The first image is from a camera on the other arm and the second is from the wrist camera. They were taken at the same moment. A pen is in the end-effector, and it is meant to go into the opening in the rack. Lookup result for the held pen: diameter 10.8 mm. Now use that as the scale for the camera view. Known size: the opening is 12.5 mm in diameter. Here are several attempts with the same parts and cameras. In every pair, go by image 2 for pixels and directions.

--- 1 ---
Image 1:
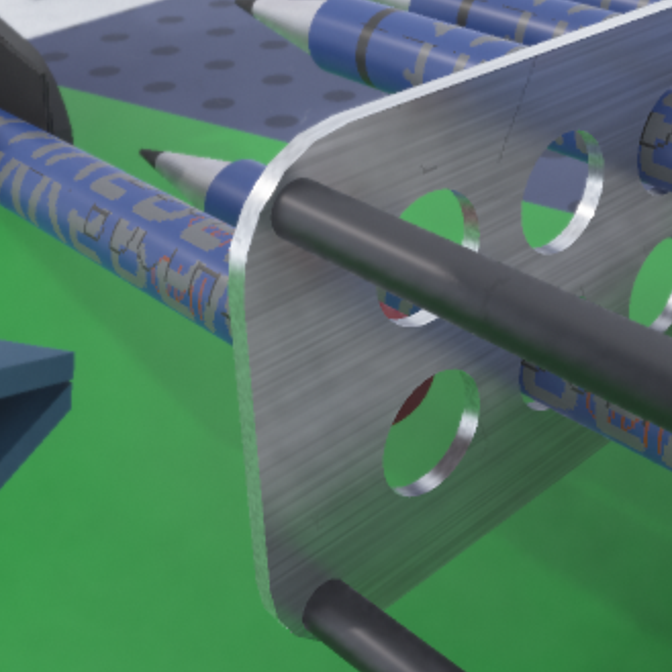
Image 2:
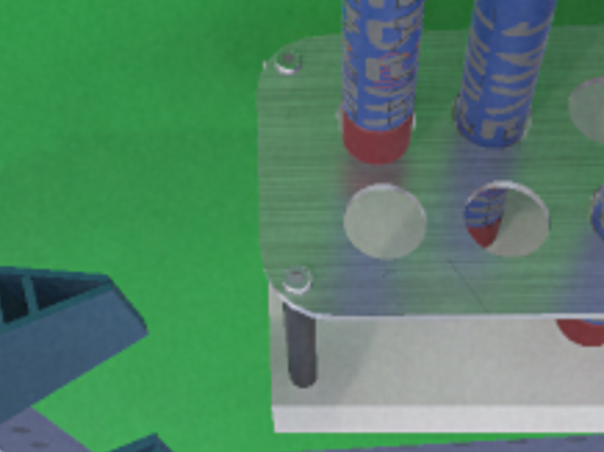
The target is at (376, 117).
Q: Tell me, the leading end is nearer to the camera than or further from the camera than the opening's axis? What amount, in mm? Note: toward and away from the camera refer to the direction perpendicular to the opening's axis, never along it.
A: 4.5 mm nearer

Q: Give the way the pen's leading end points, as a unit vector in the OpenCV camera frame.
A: [0.14, 0.57, 0.81]

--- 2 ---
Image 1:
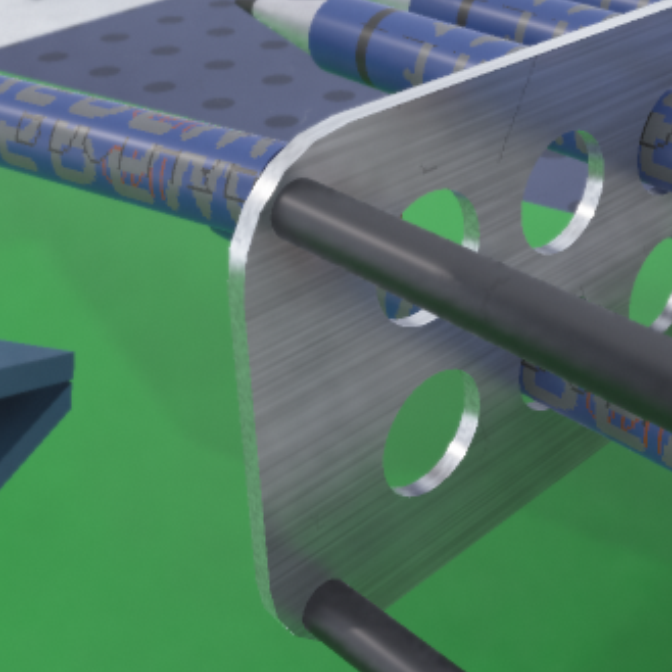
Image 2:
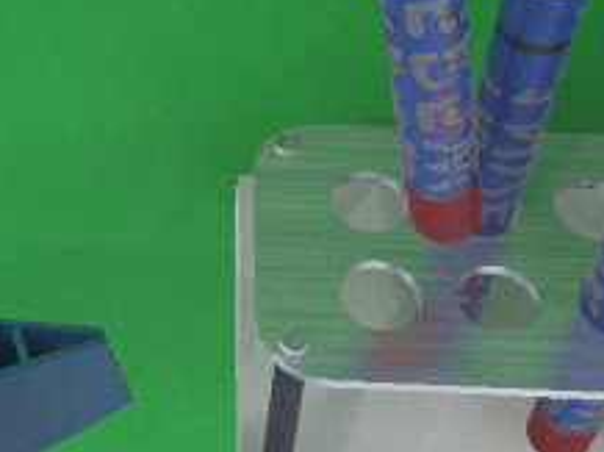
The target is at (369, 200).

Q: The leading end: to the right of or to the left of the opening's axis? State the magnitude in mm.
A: 11.9 mm right

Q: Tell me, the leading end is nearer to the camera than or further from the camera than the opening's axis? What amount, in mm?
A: 10.6 mm nearer

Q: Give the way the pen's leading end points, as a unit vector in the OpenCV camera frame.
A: [0.24, 0.72, 0.65]

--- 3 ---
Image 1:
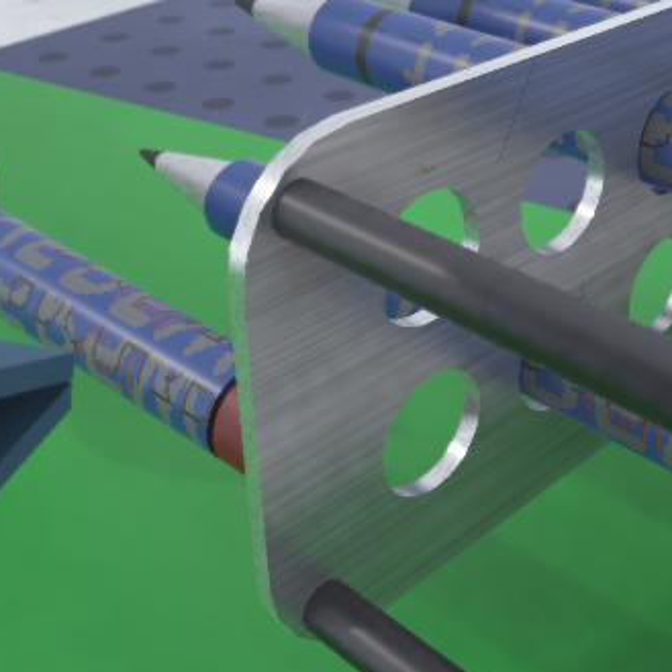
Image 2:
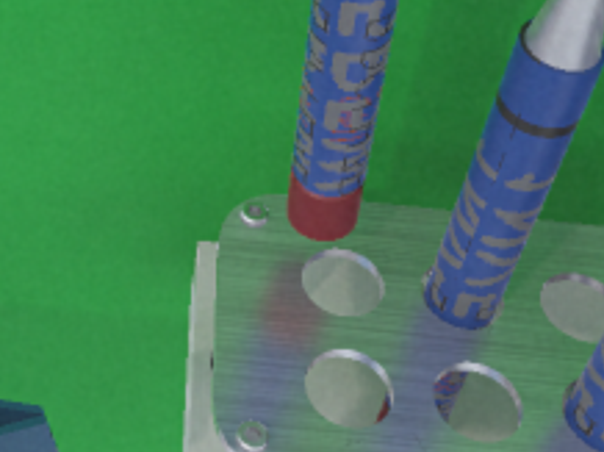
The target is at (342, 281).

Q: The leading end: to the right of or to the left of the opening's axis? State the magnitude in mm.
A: 5.7 mm left

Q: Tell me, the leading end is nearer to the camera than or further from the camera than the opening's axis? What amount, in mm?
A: 4.5 mm further

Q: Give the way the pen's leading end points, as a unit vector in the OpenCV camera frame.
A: [0.01, 0.72, 0.69]
